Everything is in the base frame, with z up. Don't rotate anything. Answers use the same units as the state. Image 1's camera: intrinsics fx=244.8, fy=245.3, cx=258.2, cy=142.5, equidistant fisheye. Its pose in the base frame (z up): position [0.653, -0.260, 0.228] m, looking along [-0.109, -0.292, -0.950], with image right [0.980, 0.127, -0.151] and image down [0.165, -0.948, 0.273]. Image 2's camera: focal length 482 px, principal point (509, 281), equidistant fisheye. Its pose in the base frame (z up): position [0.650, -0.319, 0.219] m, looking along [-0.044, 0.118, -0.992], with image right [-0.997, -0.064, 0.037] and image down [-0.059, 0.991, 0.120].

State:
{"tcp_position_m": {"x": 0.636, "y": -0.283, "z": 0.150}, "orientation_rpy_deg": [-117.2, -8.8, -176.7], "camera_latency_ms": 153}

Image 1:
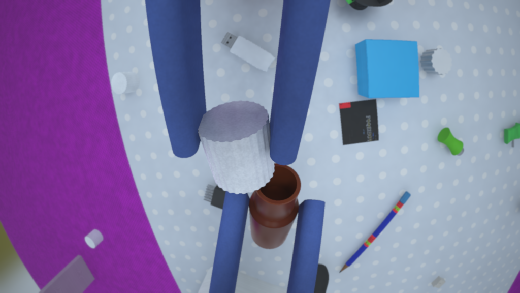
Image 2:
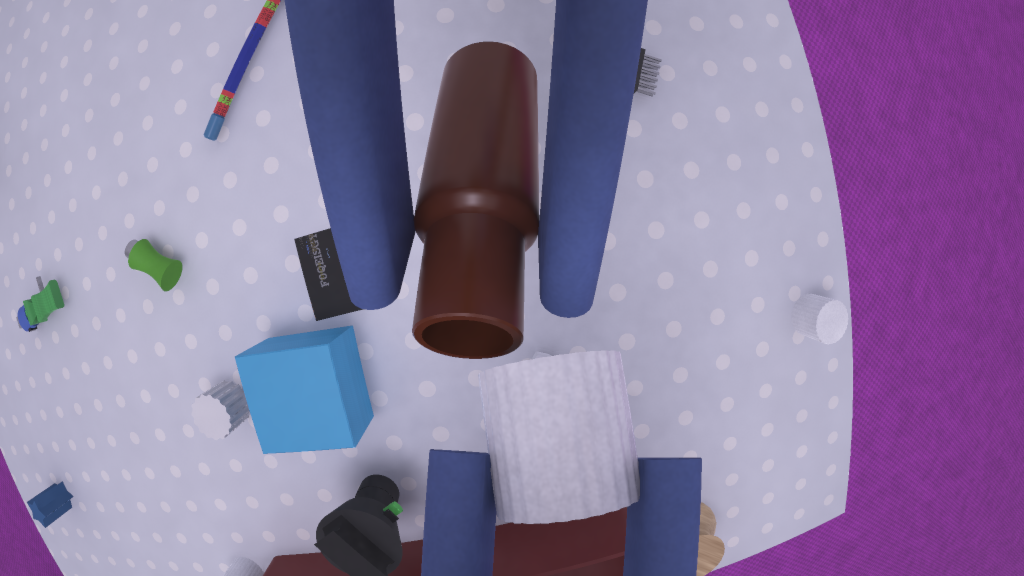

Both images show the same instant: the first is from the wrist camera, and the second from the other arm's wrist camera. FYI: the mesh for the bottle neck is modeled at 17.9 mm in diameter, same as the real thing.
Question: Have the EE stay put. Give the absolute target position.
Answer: {"x": 0.636, "y": -0.283, "z": 0.150}
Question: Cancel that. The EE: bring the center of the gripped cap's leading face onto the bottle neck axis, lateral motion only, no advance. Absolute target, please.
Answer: {"x": 0.649, "y": -0.284, "z": 0.151}
